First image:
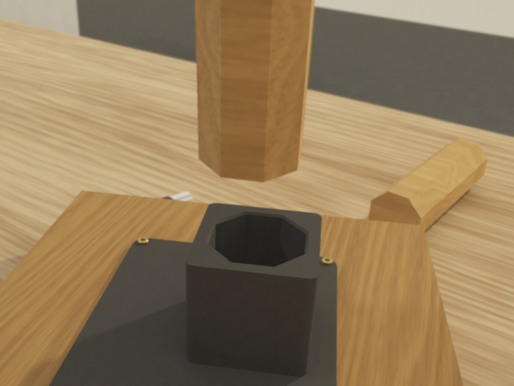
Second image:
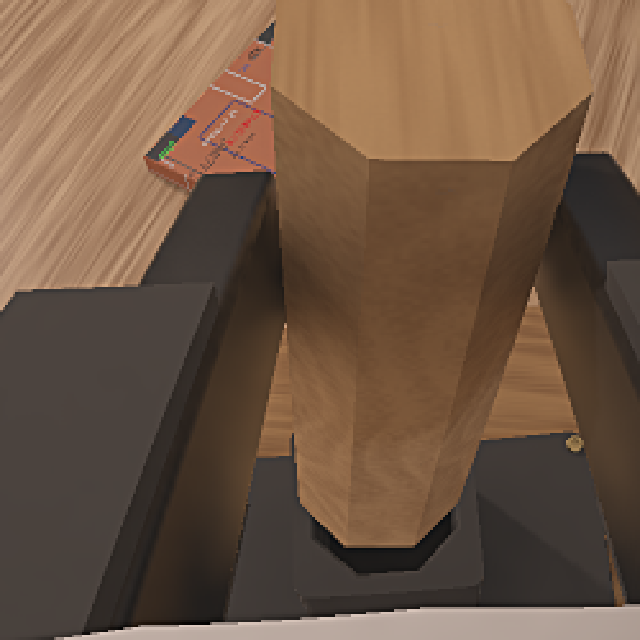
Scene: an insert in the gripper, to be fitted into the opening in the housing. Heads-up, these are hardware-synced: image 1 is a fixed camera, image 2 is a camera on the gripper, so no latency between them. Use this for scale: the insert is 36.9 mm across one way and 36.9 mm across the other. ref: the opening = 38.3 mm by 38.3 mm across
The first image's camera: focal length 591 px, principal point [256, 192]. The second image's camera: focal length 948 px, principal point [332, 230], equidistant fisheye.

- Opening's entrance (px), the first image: [258, 236]
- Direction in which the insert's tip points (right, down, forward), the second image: [-0.01, 0.59, 0.81]

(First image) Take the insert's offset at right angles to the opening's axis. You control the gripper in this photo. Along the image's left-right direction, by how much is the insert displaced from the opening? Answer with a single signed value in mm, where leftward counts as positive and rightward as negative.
+4.7 mm

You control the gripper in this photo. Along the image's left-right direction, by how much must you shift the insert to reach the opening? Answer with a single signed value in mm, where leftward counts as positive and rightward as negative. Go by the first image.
-4.7 mm

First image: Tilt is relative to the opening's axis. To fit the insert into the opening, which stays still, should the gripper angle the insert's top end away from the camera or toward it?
Angle the top end 6 degrees away from the camera.
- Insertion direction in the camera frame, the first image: [-0.05, 0.89, 0.46]
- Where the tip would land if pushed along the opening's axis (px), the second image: [386, 520]
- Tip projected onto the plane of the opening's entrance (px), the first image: [247, 236]
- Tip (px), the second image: [378, 472]

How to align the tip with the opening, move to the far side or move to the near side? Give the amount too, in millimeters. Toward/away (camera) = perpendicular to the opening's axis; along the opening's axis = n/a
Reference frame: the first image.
0.2 mm to the near side
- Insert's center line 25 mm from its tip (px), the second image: [384, 429]
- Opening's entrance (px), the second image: [384, 504]
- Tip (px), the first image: [251, 154]
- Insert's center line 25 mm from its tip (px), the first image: [253, 93]
